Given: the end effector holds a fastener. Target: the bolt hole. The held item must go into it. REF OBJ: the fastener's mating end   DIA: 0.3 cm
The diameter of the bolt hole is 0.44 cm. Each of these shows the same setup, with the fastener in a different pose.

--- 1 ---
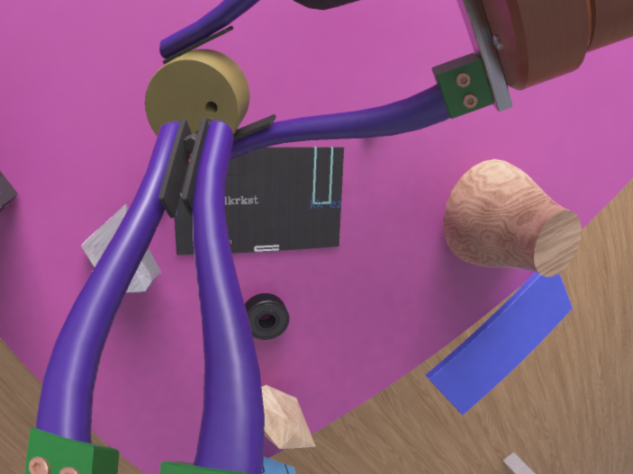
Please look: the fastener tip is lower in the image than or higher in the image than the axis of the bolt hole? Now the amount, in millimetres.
Lower, 1.4 mm

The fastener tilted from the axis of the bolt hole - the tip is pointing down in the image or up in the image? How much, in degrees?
0°

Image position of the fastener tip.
(210, 122)

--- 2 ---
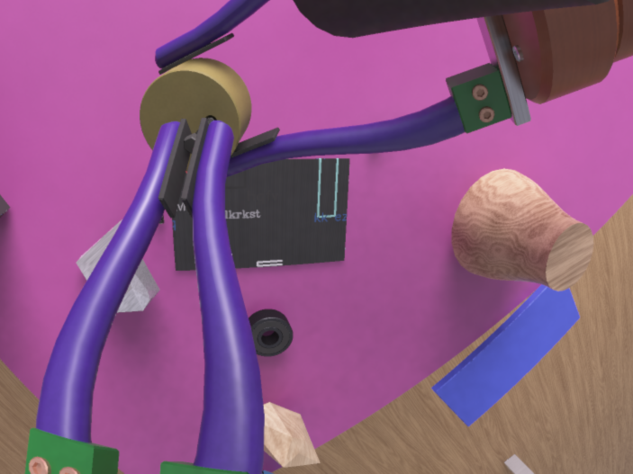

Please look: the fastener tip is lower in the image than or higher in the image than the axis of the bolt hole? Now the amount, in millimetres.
0.0 mm

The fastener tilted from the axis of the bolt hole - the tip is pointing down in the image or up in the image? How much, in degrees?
0°

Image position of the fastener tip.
(210, 122)

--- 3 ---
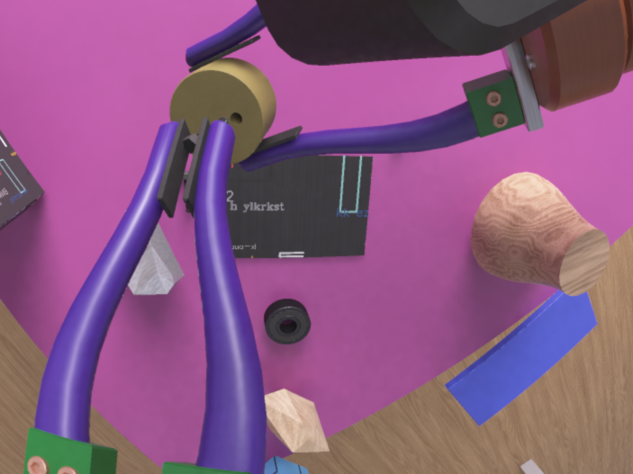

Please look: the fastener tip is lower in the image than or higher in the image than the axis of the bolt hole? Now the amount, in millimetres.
Higher, 3.1 mm

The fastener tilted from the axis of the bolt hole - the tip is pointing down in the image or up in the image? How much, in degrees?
Up, 1°

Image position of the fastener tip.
(224, 121)

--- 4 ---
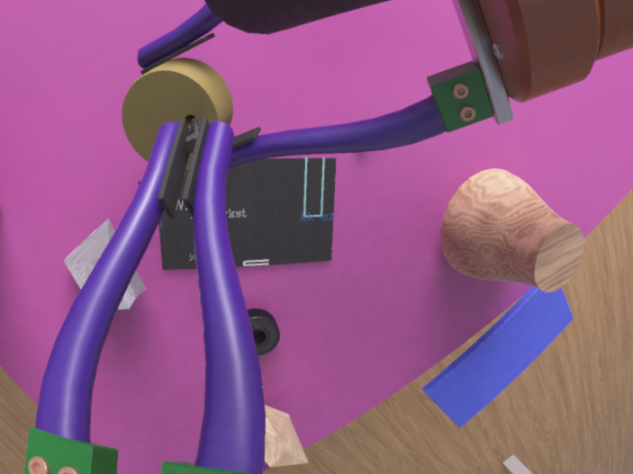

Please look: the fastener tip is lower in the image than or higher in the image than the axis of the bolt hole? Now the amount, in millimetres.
Lower, 0.2 mm

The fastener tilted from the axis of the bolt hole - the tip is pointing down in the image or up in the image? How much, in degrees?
Up, 1°

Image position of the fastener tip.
(195, 122)

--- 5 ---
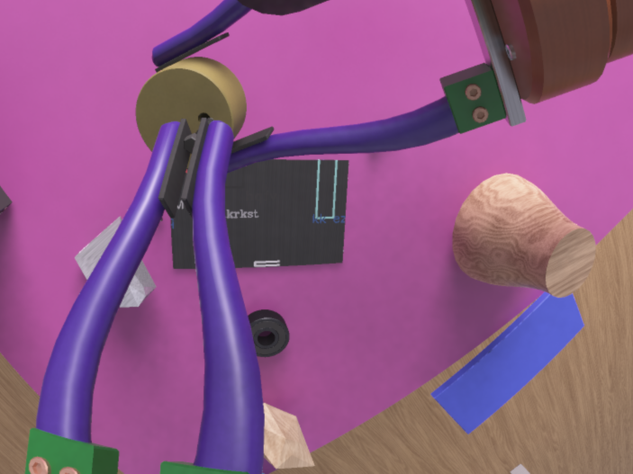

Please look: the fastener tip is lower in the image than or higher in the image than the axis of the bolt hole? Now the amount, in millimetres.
Lower, 0.4 mm

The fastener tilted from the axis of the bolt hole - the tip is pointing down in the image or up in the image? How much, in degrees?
Up, 1°

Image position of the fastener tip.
(210, 122)
